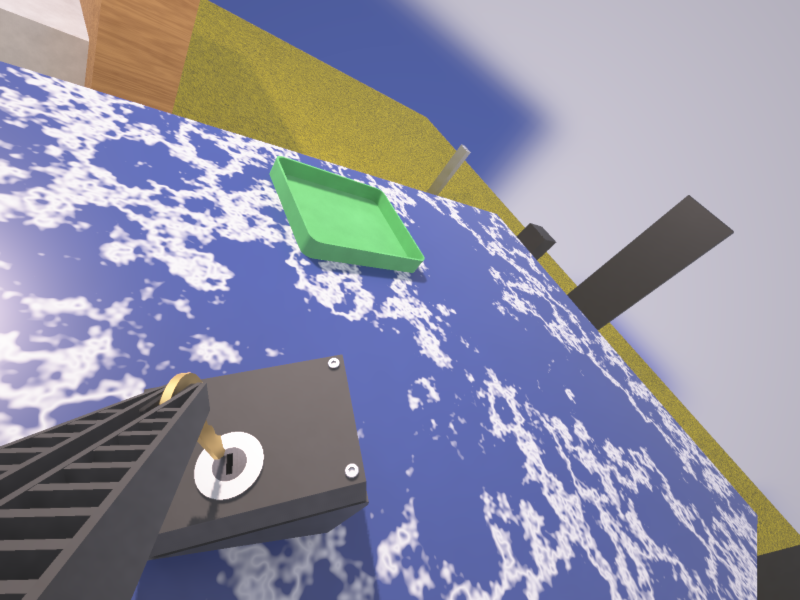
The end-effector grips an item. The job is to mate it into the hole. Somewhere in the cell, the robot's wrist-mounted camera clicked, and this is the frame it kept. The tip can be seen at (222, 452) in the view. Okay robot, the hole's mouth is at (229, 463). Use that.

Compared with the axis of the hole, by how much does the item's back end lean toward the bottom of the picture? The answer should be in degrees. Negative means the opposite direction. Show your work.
Tip at (222, 452)
50 mm back along its center line: (170, 390)
If it were straight, that would be at (179, 400)
The difference has a component of 10.8 px toward the top of the picture
At about 2.9 px/mm, that's 10.8 / 2.9 = 3.7 mm
Its back end leans asin(3.7 / 50) = 4° that way, so its tip points toward the bottom of the picture
Answer: -4
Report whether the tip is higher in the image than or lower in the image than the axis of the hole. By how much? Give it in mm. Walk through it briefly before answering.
Tip at (222, 452), hole at (229, 463)
Gap along the axis ≈ 2.4 mm
Pushed straight in, it lands at (223, 454)
Its miss has a component of 9.3 px toward the top of the picture
Scale that way ≈ 2.42 px/mm
Offset = 9.3 / 2.42 = 3.8 mm
Answer: Higher, 3.8 mm
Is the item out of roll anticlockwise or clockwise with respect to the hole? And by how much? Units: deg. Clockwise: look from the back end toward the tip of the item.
Clockwise, 14 degrees
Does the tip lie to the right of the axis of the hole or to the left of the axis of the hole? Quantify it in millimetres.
Left, 3.7 mm
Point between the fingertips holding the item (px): (189, 396)
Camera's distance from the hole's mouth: 19.5 cm
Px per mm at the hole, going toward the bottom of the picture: 2.5
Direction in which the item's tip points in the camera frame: [0.02, 0.71, 0.70]
